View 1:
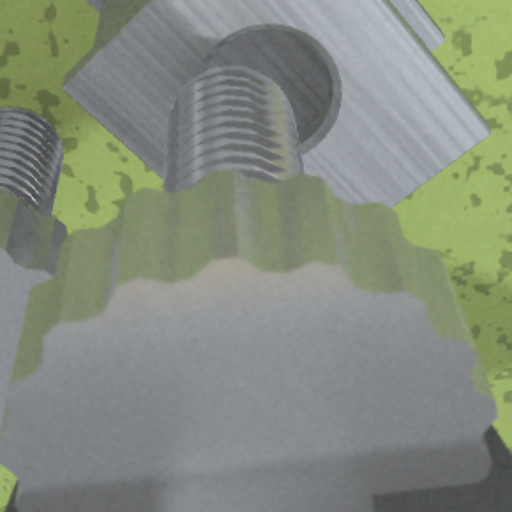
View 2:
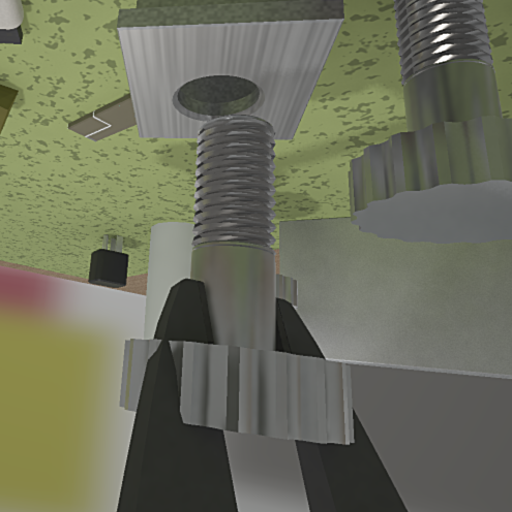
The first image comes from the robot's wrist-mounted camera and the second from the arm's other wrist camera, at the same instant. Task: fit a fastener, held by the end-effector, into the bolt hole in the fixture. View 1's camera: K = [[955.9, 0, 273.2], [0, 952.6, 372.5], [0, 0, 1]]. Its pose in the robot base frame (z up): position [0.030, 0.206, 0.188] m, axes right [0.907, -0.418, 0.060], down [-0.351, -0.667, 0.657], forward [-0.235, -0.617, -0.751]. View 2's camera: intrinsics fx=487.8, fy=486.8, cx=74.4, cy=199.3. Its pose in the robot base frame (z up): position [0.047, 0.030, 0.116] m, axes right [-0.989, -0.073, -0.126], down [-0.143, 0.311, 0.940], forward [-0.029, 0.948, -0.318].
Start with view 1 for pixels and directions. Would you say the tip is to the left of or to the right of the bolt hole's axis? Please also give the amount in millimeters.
6.0 mm left
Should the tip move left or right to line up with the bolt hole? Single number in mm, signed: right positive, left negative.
6.0
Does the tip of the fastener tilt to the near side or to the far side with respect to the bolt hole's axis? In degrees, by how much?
0°
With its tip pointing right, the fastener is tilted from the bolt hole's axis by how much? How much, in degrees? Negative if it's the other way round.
0
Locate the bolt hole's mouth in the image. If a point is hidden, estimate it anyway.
(267, 97)
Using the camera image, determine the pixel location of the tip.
(231, 124)
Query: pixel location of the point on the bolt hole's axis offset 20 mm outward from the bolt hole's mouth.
(275, 158)
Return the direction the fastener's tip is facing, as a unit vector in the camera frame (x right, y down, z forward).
[-0.06, -0.66, 0.75]
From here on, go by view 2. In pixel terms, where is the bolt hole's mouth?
(217, 100)
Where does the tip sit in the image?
(235, 131)
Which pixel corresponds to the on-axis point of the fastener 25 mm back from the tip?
(233, 220)
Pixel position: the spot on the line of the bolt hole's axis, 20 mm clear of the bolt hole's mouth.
(214, 169)
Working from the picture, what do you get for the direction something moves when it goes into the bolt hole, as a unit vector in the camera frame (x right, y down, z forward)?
[0.13, -0.94, 0.32]
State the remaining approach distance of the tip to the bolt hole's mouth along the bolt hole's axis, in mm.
7.4 mm
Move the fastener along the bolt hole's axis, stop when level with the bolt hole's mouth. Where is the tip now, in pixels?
(235, 107)
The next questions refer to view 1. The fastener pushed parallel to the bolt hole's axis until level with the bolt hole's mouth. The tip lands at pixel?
(230, 103)
